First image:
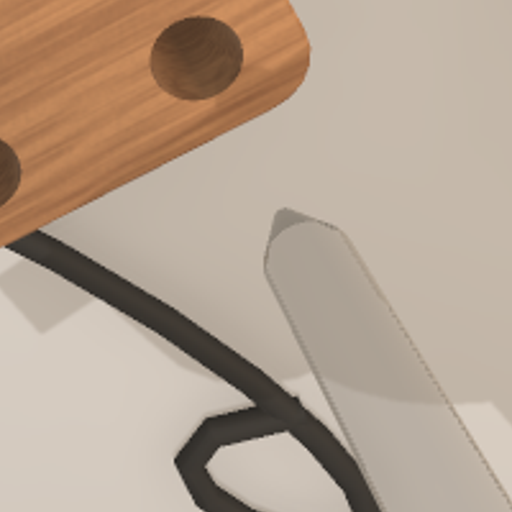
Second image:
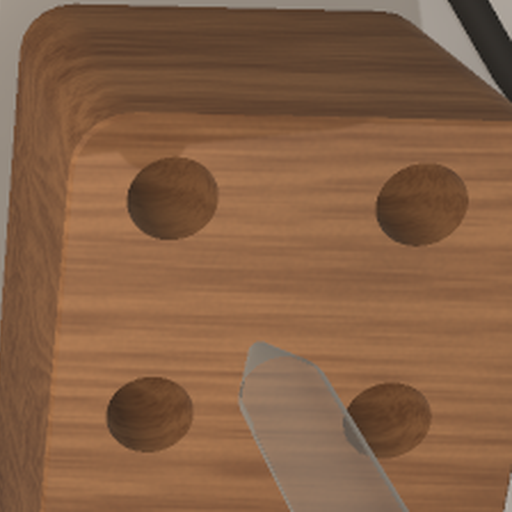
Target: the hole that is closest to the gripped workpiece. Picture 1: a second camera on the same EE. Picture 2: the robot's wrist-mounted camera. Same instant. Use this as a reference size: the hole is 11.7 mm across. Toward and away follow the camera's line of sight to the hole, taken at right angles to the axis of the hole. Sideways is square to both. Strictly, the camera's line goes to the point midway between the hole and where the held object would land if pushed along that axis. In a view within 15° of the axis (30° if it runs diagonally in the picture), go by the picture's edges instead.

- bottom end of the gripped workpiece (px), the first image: (284, 217)
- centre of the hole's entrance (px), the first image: (196, 58)
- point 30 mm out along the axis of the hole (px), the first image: (266, 183)
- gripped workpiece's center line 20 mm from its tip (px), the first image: (352, 338)
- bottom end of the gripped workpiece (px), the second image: (259, 350)
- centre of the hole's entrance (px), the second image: (172, 199)
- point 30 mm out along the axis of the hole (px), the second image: (241, 322)
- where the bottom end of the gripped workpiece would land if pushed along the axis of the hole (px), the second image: (173, 197)
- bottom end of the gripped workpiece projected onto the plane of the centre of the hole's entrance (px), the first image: (196, 60)
